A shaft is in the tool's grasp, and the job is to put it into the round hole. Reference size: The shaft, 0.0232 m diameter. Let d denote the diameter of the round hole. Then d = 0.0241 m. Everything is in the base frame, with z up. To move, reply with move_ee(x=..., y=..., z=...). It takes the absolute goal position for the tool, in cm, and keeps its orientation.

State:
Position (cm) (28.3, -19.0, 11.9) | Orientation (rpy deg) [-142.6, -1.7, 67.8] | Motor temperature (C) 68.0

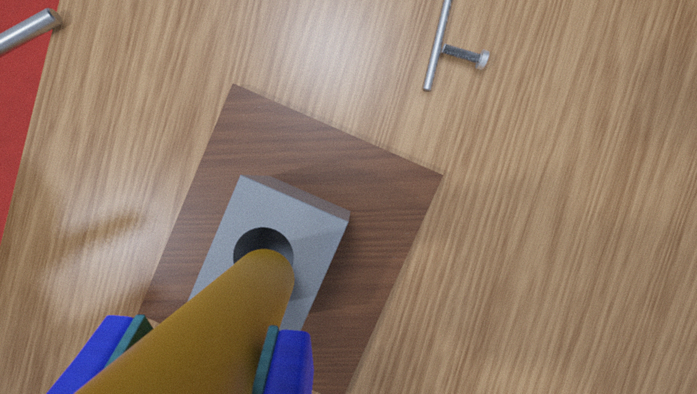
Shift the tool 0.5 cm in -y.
move_ee(x=28.3, y=-19.5, z=11.9)
